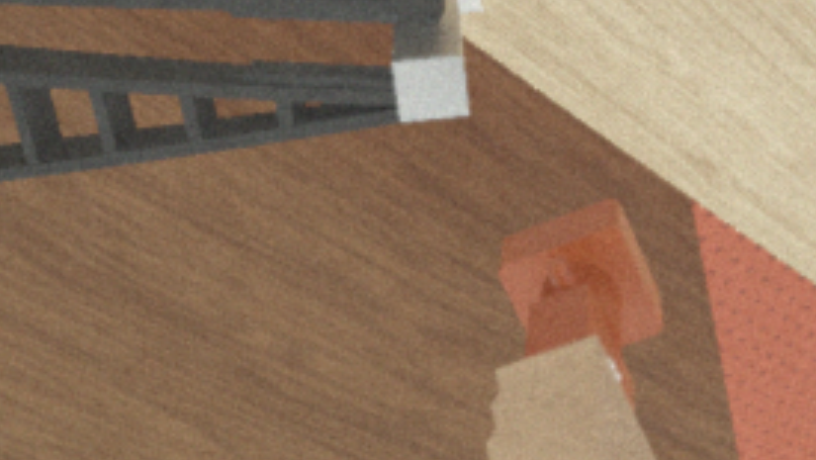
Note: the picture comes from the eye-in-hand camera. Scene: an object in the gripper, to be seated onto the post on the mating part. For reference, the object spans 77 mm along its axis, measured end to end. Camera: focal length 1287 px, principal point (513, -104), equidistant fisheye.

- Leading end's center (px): (581, 268)
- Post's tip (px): (430, 89)
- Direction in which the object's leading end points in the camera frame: [0.05, -0.17, 0.98]
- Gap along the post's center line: 2.4 mm
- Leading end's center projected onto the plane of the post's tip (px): (579, 258)
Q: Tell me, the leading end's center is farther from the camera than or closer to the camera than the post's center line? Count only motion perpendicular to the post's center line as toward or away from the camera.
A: Farther
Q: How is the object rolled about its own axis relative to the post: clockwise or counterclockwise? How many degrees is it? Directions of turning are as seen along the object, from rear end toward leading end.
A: Counterclockwise, 18°
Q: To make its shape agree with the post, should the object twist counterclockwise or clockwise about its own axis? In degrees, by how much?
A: Clockwise, 18°
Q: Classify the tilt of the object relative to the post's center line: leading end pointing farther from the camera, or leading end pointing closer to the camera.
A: Farther
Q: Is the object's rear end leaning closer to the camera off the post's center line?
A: Yes
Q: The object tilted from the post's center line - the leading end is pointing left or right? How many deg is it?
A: Right, 6°
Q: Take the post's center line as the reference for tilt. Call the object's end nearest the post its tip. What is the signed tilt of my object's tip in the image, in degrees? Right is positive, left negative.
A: 6°
